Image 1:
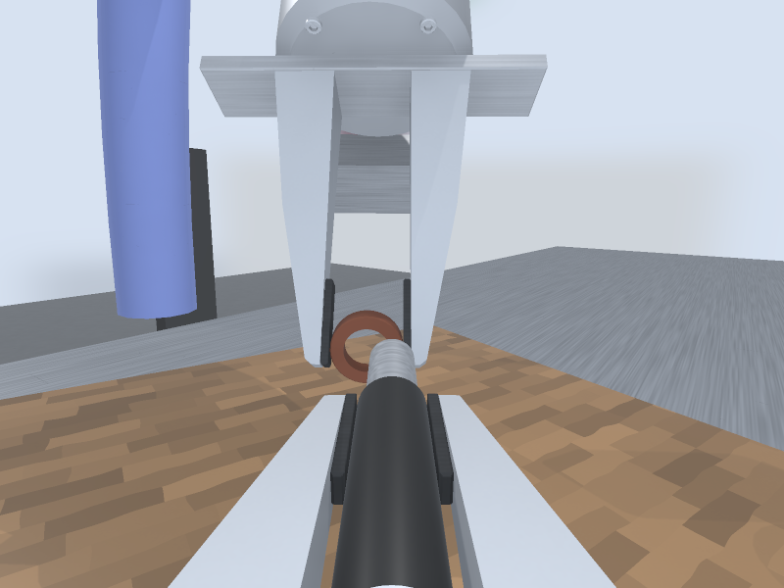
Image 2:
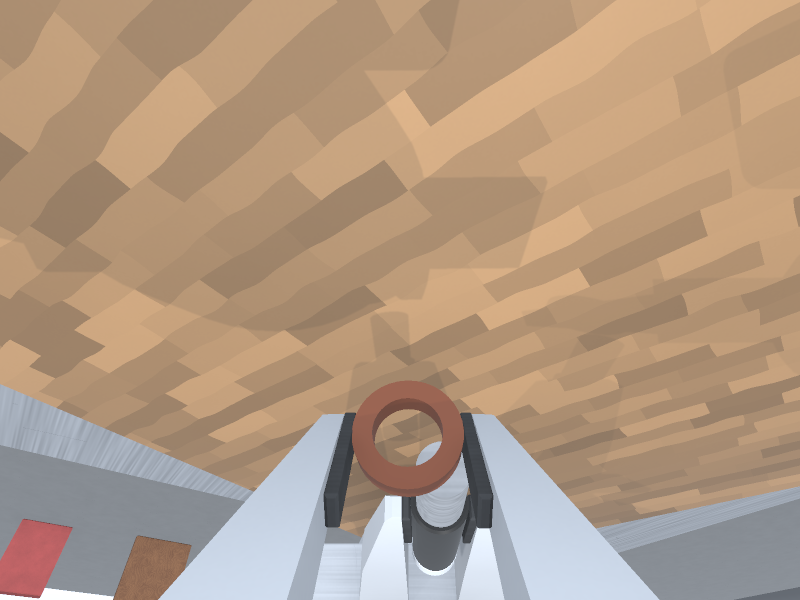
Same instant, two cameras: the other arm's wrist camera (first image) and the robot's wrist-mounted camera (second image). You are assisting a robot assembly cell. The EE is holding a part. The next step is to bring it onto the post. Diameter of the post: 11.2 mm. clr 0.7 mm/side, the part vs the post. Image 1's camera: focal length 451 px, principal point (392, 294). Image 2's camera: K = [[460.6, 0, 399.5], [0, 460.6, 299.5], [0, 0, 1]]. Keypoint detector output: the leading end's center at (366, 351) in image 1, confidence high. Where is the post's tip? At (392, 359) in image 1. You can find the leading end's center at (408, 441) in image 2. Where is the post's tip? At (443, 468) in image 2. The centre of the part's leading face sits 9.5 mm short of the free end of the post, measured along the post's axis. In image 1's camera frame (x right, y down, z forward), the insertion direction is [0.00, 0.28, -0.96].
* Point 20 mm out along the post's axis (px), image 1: (392, 331)
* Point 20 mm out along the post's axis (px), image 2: (448, 425)
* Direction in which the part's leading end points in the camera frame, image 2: [0.05, 0.61, 0.79]
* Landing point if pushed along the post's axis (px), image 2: (409, 459)
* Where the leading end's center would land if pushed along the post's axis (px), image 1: (364, 366)
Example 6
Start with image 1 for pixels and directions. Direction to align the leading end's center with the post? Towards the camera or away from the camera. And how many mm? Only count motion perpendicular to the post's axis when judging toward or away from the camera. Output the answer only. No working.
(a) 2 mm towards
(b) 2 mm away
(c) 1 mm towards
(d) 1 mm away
a
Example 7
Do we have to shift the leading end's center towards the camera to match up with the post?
Yes
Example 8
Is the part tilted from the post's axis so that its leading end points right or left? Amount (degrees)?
1° right
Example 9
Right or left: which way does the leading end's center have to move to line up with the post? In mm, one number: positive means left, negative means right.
-7
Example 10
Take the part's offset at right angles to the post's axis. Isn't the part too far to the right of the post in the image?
No
